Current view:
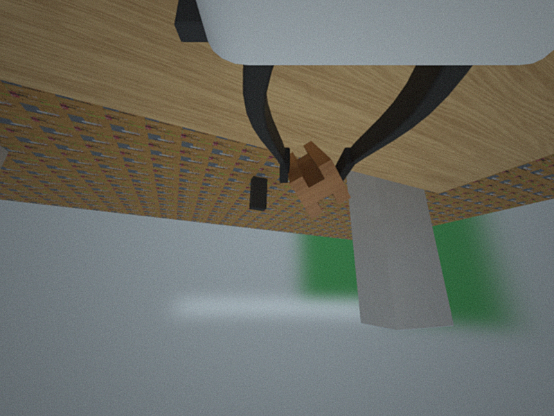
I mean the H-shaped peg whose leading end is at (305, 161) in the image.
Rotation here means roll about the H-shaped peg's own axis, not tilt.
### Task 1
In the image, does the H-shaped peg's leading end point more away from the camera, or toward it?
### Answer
Away
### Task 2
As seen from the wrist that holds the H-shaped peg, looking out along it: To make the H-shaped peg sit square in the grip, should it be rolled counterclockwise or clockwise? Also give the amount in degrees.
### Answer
31° clockwise
